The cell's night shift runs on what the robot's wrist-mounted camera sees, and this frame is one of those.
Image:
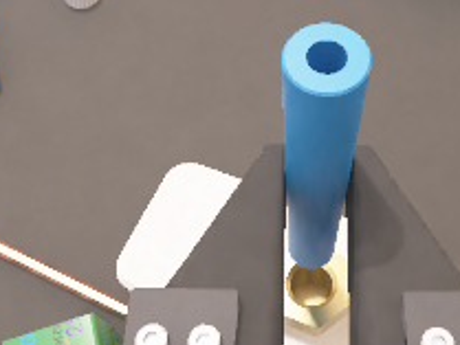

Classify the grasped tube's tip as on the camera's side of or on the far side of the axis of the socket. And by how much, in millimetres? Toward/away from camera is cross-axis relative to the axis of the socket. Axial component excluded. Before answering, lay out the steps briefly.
Bottom at (311, 246), socket at (311, 283)
Gap along the axis ≈ 22.6 mm
Pushed straight in, it lands at (310, 273)
Its miss has a component of 10.2 px away from the camera
Scale that way ≈ 3.2 px/mm
Offset = 10.2 / 3.2 = 3.2 mm
Answer: 3.2 mm to the far side

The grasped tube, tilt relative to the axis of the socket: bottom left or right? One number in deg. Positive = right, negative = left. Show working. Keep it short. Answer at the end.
Bottom at (311, 246)
50 mm back along its center line: (318, 158)
If it were straight, that would be at (313, 150)
The difference has a component of 4.9 px right
At about 5.39 px/mm, that's 4.9 / 5.39 = 0.9 mm
Its tail end leans asin(0.9 / 50) = 1° that way, so its bottom points left
Answer: -1

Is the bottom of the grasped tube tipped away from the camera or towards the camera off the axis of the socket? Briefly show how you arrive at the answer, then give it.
Bottom at (311, 246)
50 mm back along its center line: (318, 158)
If it were straight, that would be at (313, 150)
The difference has a component of 7.2 px towards the camera
At about 4.67 px/mm, that's 7.2 / 4.67 = 1.5 mm
Its tail end leans asin(1.5 / 50) = 2° that way, so its bottom points away from the camera
Answer: Away

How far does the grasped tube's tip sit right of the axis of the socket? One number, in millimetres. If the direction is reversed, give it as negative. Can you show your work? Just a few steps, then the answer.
Bottom at (311, 246), socket at (311, 283)
Gap along the axis ≈ 22.6 mm
Pushed straight in, it lands at (310, 273)
Its miss has a component of 1.1 px left
Scale that way ≈ 3.34 px/mm
Offset = 1.1 / 3.34 = 0.3 mm
Answer: -0.3

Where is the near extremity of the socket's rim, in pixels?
(310, 304)

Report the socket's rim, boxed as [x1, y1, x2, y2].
[290, 263, 332, 304]

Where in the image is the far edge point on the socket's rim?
(312, 263)

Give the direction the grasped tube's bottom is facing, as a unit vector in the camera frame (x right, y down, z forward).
[0.00, 0.40, 0.92]
